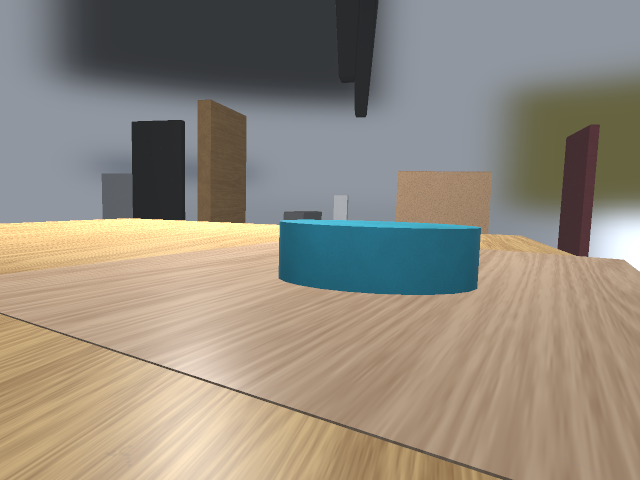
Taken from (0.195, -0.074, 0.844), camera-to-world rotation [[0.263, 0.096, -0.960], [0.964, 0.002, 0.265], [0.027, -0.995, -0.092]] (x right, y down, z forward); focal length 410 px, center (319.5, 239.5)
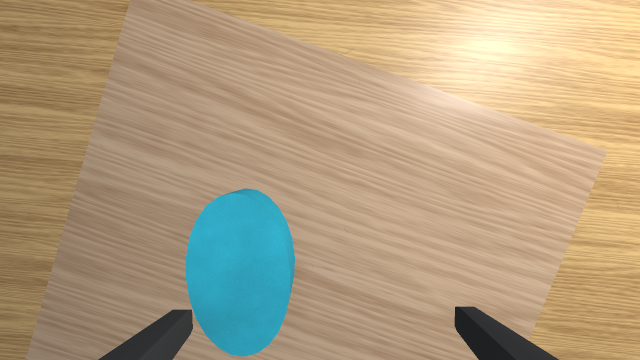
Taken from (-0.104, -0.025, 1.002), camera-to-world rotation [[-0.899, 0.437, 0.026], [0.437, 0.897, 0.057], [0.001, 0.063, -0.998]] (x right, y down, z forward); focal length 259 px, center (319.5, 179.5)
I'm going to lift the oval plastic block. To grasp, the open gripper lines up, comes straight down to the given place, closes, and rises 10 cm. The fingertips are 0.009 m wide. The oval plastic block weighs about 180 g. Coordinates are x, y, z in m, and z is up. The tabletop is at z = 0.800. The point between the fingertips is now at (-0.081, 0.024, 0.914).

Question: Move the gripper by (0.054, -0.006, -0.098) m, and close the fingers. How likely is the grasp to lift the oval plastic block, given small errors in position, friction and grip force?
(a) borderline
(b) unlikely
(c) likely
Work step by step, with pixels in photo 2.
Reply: Open fingertips: (189, 263) and (315, 262)
Their height above the table: 0.015 m
Way in: clear.
The fingers overlap it by 0.017 m from their tips.
Width at the pads: 0.069 m
Once gripped, the pads press on it head-on.
Weight: about 180 g
Center of mass: (245, 266), 0.003 m horizontally from the middle of where it's gripped
The pads can hold that.
Answer: c
